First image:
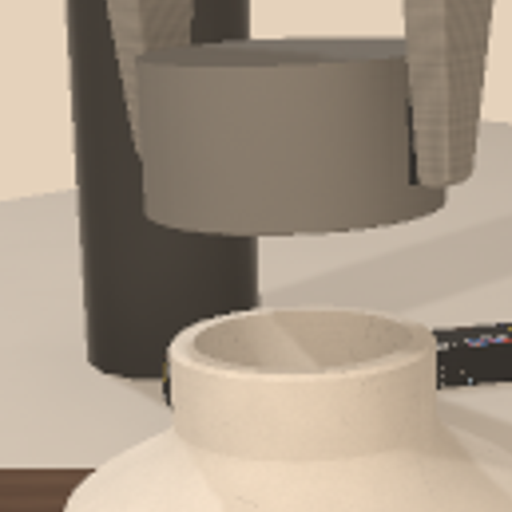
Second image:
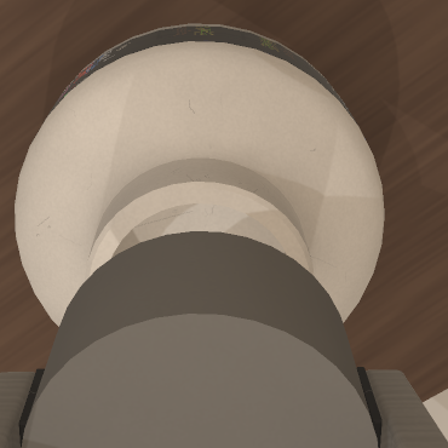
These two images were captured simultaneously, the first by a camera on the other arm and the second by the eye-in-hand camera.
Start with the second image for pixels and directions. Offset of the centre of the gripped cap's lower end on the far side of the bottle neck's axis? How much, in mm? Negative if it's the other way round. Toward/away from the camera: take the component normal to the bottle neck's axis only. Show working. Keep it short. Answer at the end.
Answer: The second image: leading end at [202, 365], bottle neck at [199, 291]
The first image: leading end at [295, 205], bottle neck at [302, 337]
Let g be the gap along the axis, d the offset away from the second image's camera, and s the offset to the right in the second image
s ≈ 0.5 mm
In the second image it looks 13.7 mm out along the axis: 0.48 g + 0.88 d = 13.7
In the first image it looks 24.8 mm out along the axis: 0.96 g - 0.21 d - 0.16 s = 24.8
Solving: g = 26.2 mm, d = 1.3 mm
Answer: 1.3
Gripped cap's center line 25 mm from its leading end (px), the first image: [290, 72]
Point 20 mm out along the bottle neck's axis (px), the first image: [299, 236]
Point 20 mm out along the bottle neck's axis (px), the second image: [199, 341]
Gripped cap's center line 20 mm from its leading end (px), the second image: [200, 435]
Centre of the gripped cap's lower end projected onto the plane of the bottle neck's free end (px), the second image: [202, 297]
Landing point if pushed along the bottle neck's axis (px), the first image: [299, 339]
